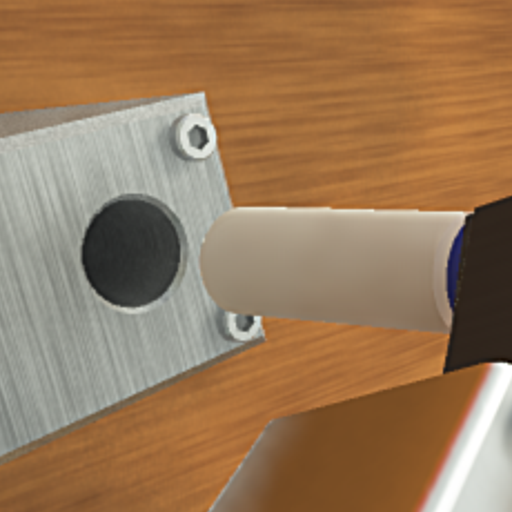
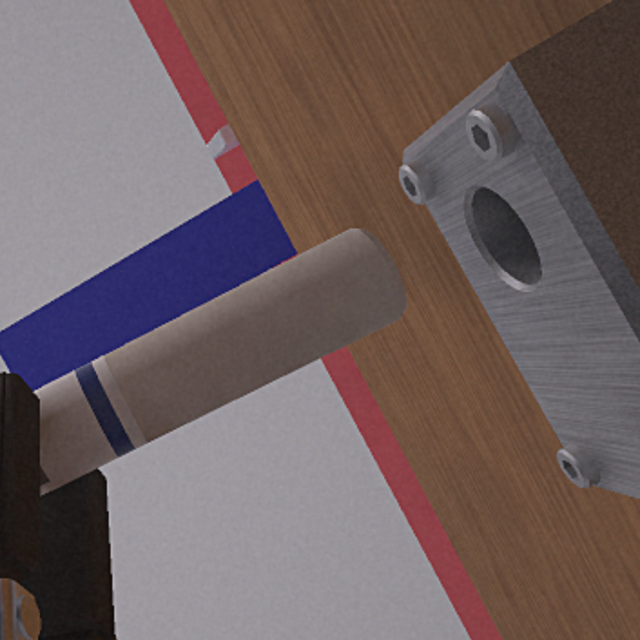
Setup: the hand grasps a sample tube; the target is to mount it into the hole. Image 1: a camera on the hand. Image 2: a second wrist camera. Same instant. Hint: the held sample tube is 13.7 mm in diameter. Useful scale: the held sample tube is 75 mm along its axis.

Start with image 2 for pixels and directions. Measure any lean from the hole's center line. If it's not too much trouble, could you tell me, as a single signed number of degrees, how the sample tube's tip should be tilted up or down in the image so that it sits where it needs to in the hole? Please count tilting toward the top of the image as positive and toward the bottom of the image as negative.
+2°

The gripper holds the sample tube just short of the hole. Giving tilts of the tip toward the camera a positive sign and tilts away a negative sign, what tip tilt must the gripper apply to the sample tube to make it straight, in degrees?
+2°

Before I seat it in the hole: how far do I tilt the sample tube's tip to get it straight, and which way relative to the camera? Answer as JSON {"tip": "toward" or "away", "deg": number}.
{"tip": "toward", "deg": 2}

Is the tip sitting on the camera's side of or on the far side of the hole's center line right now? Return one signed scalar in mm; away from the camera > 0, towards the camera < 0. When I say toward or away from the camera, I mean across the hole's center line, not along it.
-2.2

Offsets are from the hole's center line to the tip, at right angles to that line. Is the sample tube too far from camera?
No
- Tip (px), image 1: [238, 260]
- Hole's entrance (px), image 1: [136, 253]
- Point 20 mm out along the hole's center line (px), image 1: [236, 255]
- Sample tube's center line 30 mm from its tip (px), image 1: [421, 270]
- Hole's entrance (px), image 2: [500, 239]
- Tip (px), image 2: [380, 271]
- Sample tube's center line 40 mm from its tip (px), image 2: [108, 408]
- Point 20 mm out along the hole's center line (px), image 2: [356, 317]
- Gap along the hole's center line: 15.1 mm
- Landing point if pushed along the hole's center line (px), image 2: [491, 210]
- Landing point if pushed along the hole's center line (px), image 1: [165, 258]

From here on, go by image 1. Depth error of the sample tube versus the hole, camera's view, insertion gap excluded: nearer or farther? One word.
farther

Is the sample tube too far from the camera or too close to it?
Too far from the camera, by 4.4 mm.

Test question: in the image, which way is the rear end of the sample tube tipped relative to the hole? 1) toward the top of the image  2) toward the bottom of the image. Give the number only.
2

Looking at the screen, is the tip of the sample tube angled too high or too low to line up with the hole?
Too high

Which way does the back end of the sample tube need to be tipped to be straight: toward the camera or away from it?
The back end needs to be tipped toward the camera.

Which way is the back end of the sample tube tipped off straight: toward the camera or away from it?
The back end is tipped away from the camera.
